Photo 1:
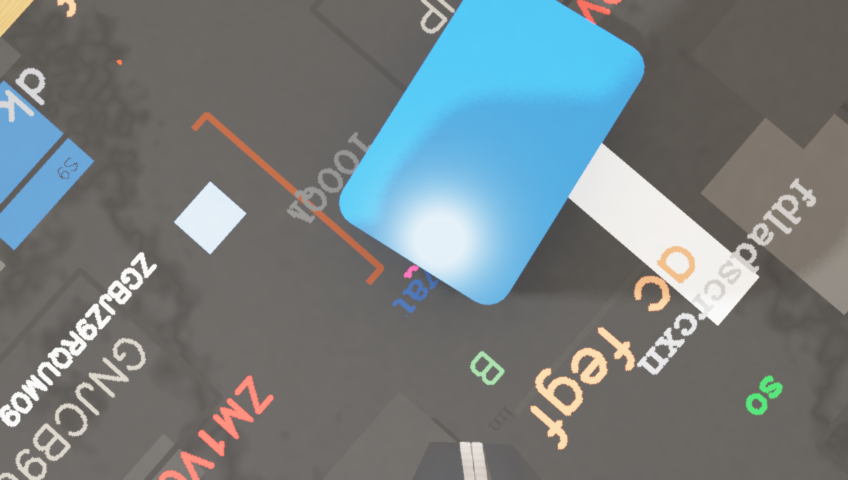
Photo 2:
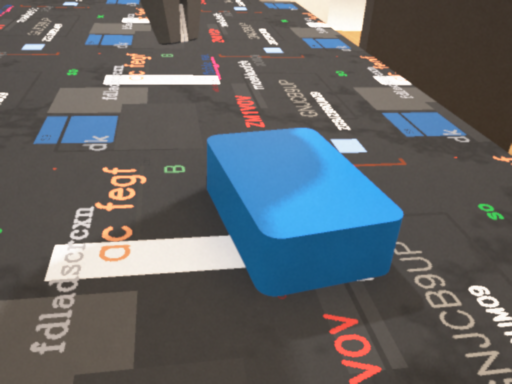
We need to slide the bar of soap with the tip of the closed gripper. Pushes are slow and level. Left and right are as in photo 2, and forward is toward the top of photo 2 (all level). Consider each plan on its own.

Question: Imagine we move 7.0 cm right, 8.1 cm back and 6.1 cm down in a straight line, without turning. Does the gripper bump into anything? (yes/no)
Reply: yes

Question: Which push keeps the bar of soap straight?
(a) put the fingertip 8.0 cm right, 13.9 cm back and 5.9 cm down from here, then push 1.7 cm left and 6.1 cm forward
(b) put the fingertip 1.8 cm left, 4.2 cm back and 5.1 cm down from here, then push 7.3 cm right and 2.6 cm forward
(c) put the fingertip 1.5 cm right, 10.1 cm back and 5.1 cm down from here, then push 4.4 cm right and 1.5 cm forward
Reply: (a)

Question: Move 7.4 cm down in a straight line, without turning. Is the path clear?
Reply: No.

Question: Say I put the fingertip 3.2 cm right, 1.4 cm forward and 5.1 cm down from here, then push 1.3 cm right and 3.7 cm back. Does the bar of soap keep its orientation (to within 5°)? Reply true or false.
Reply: true

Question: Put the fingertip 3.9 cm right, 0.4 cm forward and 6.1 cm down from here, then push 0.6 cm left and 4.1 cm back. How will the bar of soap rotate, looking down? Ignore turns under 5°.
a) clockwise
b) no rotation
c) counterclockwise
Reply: c

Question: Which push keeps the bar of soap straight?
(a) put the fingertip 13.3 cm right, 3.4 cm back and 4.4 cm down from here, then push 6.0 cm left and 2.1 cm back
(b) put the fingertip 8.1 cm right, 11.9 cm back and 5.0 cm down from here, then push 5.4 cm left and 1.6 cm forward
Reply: (a)
